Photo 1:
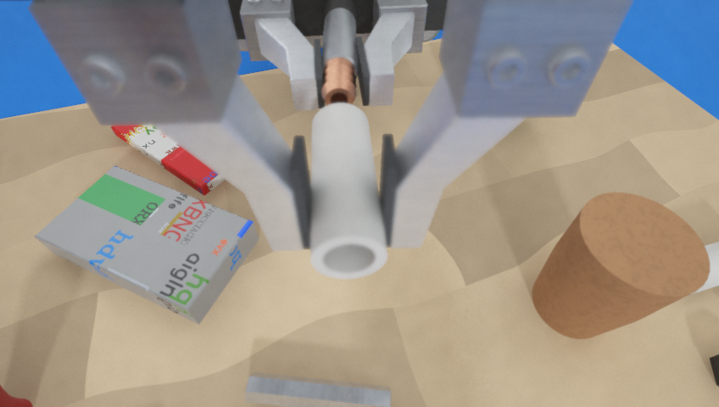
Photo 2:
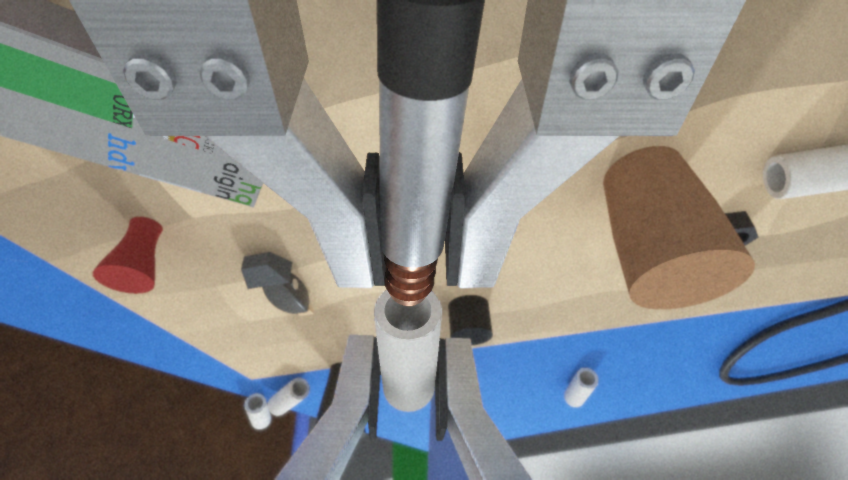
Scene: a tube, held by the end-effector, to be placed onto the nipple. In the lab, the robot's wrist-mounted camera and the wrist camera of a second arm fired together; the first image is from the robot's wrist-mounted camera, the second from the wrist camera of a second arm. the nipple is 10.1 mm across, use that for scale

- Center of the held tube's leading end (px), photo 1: (340, 126)
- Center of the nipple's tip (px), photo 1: (339, 100)
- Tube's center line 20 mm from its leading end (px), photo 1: (343, 179)
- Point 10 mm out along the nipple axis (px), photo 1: (338, 122)
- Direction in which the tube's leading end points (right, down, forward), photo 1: [-0.07, -0.75, 0.65]
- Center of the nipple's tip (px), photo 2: (408, 289)
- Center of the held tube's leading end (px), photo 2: (408, 309)
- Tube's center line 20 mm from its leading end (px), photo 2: (408, 351)
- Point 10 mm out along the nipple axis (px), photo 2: (406, 315)
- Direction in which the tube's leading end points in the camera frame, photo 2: [0.02, -0.64, -0.76]
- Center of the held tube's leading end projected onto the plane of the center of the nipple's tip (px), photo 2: (410, 283)
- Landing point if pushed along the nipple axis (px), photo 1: (340, 104)
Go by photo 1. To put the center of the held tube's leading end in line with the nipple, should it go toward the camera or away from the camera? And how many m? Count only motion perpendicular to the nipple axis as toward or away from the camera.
0.001 m toward
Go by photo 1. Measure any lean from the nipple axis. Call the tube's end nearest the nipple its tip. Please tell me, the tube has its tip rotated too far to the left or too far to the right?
Too far to the left.
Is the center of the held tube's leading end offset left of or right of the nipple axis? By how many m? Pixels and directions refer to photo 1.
0.000 m
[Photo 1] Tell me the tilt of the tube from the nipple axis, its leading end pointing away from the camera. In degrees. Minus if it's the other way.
0
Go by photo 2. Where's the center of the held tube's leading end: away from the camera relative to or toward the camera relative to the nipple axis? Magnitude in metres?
0.001 m away
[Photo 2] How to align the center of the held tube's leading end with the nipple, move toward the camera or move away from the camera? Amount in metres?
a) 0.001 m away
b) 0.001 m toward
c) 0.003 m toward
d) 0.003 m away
b
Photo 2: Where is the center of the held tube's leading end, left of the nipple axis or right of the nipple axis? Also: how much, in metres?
0.000 m
